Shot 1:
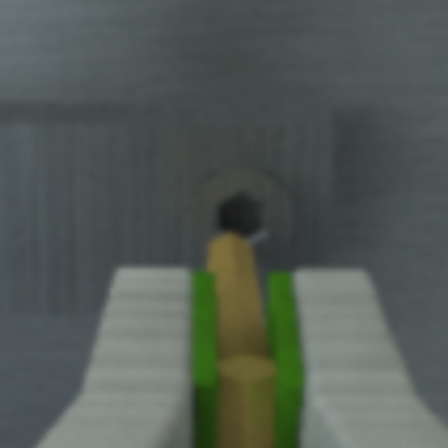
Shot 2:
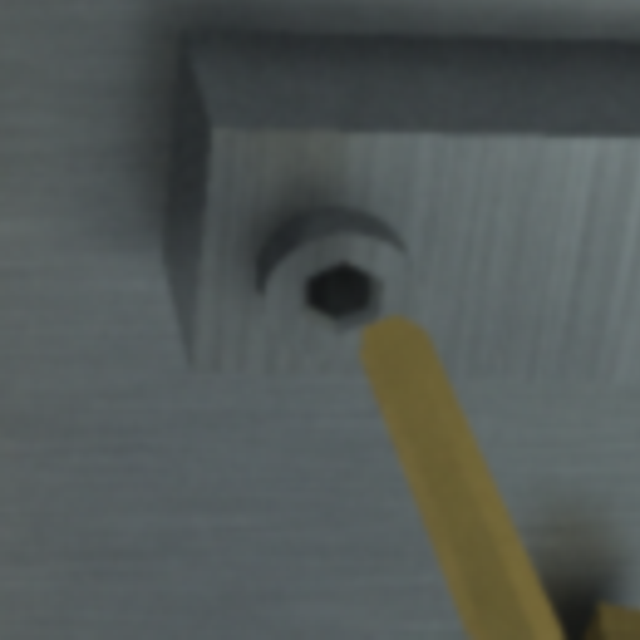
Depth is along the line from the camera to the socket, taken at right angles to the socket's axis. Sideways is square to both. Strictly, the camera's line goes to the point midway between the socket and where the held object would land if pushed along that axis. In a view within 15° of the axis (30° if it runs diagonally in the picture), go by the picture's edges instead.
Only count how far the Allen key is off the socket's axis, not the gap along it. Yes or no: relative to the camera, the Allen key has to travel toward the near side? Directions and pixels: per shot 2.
No

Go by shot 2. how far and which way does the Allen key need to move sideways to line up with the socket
2.7 mm left
